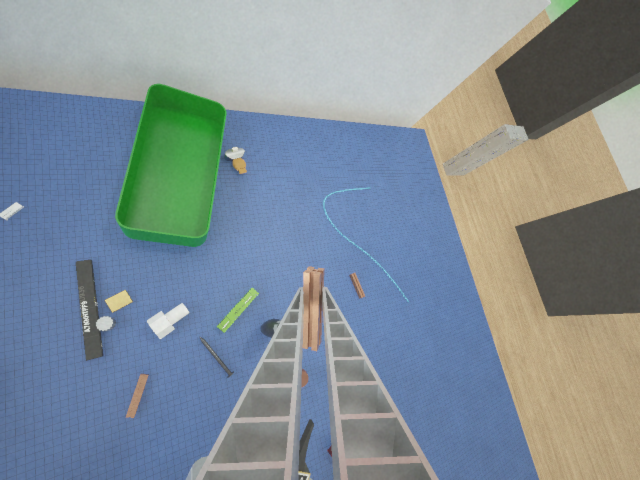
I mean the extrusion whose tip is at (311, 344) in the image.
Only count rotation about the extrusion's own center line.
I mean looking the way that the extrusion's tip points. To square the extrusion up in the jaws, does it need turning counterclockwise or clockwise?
counterclockwise

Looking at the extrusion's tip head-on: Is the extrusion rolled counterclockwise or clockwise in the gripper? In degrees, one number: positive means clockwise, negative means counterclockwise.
-18
